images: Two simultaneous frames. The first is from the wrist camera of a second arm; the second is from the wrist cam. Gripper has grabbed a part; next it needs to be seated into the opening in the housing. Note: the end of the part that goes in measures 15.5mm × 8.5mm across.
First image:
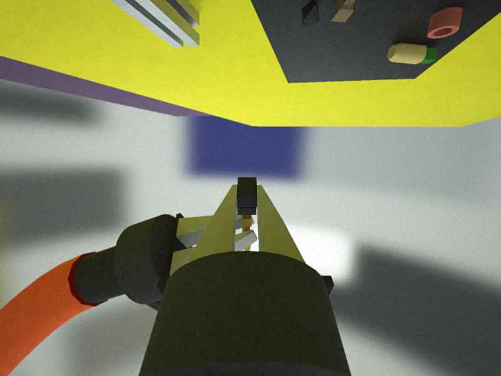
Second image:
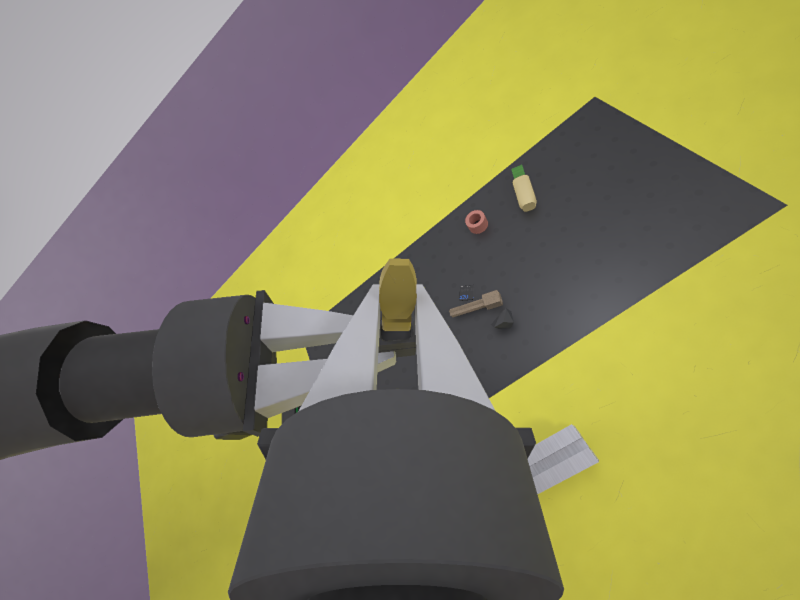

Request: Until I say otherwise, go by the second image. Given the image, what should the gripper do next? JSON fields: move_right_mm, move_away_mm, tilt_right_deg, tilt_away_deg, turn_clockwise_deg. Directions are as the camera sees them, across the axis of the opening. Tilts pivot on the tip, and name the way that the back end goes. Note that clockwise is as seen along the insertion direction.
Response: {"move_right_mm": 0.0, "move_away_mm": 0.4, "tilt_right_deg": 0, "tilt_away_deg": 0, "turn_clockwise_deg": -7}
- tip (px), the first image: (246, 212)
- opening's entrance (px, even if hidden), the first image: (246, 205)
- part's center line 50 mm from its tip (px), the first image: (246, 244)
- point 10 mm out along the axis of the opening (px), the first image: (246, 213)
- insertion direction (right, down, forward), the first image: [0.02, -0.76, -0.66]
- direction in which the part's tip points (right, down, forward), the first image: [0.02, -0.75, -0.66]
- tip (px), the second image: (396, 324)
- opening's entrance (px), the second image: (396, 330)
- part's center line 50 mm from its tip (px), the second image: (398, 273)
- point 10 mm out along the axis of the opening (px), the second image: (396, 323)
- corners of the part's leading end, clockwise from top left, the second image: (383, 317), (409, 318), (409, 331), (383, 330)
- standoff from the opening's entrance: 9.4 mm
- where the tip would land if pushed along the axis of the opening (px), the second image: (396, 331)
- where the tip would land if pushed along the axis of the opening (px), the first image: (246, 205)
